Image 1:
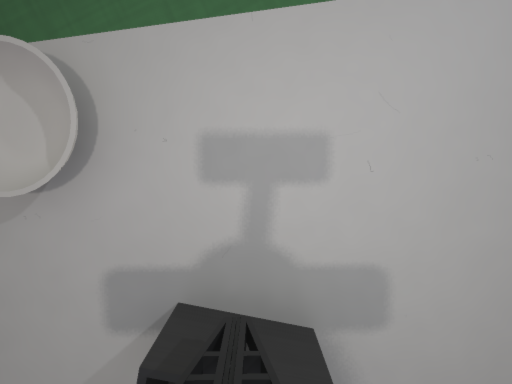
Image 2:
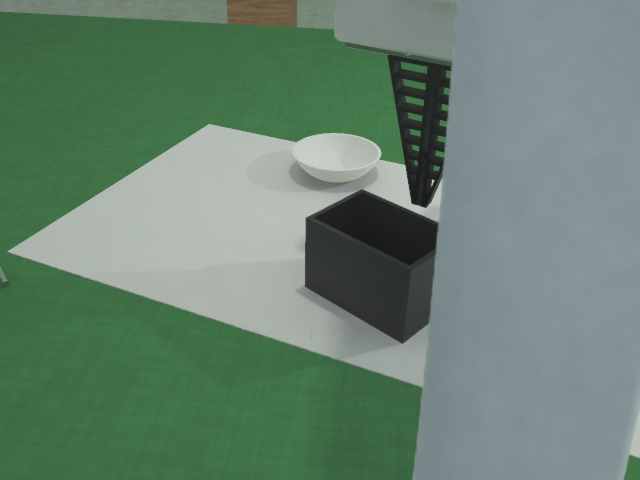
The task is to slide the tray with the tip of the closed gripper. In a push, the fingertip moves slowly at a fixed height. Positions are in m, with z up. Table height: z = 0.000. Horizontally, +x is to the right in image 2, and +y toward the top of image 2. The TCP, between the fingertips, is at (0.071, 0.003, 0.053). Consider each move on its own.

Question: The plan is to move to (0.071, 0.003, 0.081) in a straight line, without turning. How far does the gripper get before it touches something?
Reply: All the way

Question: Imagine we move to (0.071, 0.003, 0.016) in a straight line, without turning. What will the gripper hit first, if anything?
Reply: Nothing

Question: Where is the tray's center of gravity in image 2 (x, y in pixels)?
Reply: (380, 266)

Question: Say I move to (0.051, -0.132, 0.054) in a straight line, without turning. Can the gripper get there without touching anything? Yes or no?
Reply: No

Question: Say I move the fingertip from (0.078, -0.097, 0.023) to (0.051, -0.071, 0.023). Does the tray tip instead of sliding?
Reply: No

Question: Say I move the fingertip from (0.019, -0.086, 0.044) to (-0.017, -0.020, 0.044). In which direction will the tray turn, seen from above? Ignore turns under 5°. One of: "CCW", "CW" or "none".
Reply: CW
